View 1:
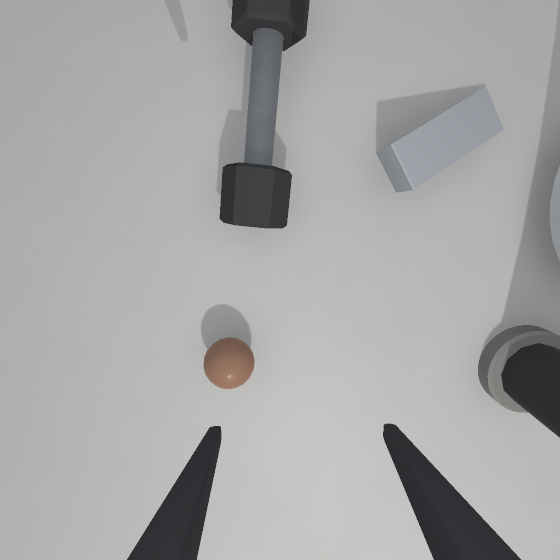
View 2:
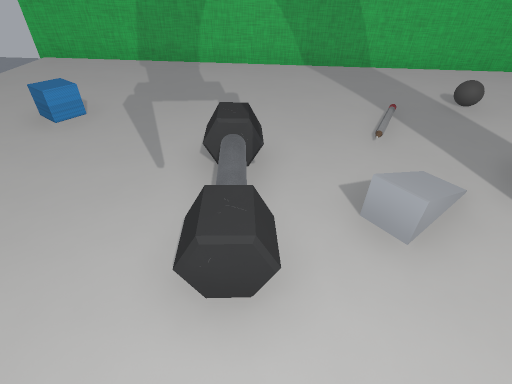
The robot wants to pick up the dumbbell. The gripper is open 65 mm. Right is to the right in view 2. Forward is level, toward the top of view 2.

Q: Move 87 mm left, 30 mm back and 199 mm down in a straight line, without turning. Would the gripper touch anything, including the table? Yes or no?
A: No
